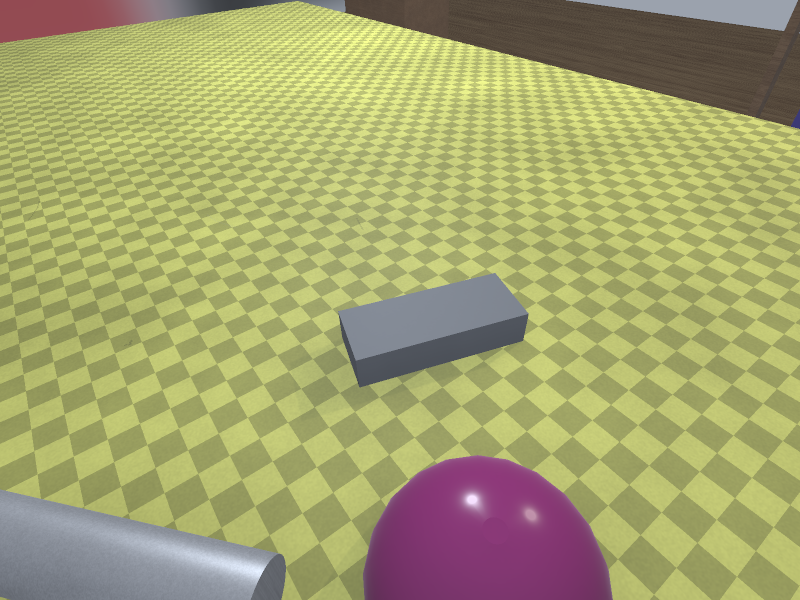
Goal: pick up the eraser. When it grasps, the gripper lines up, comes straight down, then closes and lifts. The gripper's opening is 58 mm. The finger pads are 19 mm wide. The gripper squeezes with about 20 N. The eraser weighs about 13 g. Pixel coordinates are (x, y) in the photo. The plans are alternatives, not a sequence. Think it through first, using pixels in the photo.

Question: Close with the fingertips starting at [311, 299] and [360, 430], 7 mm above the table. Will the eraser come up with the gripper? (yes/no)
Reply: Way in: clear.
The fingers overlap it by 5 mm from their tips.
Width at the pads: 22 mm
Once gripped, the pads press on it head-on.
Weight: about 13 g
Center of mass: [432, 326], 28 mm horizontally from the middle of where it's gripped
The pads can hold that.
Answer: yes

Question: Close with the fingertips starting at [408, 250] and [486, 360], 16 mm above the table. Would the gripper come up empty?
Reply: Way in: clear.
Between the pads: nothing. They close 4 mm short of it.
Answer: Yes.

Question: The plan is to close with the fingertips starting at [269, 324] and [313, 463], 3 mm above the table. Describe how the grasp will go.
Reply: Way in: clear.
Between the pads: nothing. They close 10 mm to the side of it.
Answer: The fingers miss it, and close on air.
